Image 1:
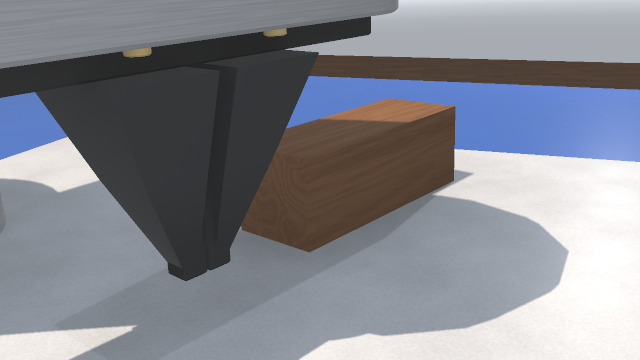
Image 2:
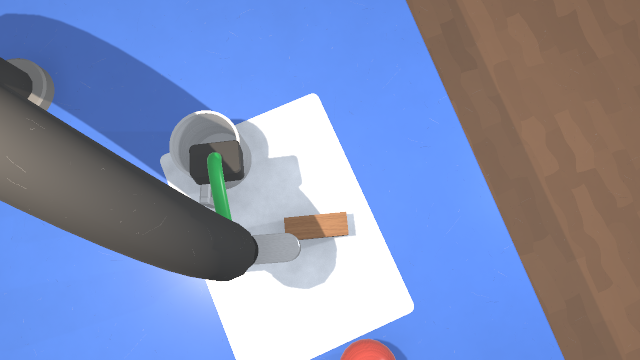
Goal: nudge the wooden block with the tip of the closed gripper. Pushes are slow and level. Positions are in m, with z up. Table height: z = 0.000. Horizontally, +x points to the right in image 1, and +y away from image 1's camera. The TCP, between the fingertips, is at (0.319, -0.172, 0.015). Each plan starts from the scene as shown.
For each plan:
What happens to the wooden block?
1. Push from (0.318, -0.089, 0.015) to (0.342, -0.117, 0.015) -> It slides, and turns counterclockwise by about 30° (seen from above).
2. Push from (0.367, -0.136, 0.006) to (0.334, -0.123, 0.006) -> It slides, and turns clockwise by about 25° (seen from above).
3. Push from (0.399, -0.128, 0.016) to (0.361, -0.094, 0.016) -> It slides along with almost no turn.
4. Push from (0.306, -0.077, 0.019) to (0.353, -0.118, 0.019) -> It slides, and turns counterclockwise by about 40° (seen from above).
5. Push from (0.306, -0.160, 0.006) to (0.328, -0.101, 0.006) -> It slides, and turns clockwise by about 15° (seen from above).
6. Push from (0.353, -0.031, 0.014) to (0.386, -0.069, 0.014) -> It slides, and turns clockwise by about 30° (seen from above).
